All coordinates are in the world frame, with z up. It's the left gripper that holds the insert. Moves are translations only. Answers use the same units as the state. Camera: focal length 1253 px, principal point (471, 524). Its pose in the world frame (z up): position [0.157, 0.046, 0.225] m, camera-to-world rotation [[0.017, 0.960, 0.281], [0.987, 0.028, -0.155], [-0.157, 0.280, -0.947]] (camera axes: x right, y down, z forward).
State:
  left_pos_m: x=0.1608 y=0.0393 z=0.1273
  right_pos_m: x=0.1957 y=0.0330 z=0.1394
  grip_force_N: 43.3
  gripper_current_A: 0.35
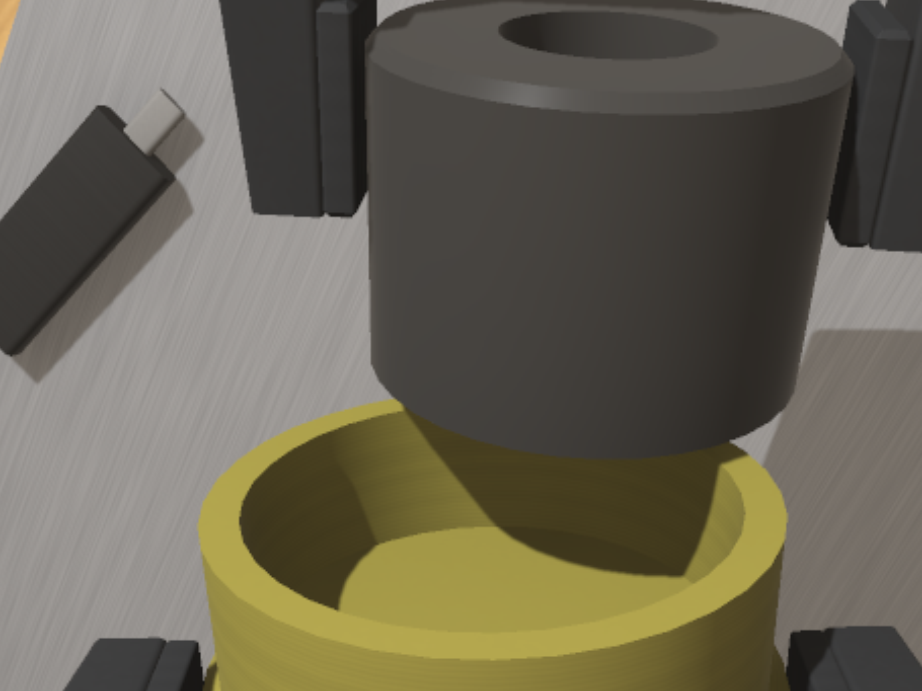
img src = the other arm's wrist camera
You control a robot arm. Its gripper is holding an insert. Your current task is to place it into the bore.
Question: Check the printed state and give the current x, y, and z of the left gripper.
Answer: x=0.1608 y=0.0393 z=0.1273
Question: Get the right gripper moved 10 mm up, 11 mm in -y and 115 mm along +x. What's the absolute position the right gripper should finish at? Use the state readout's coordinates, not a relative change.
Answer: x=0.3107 y=0.0220 z=0.1494
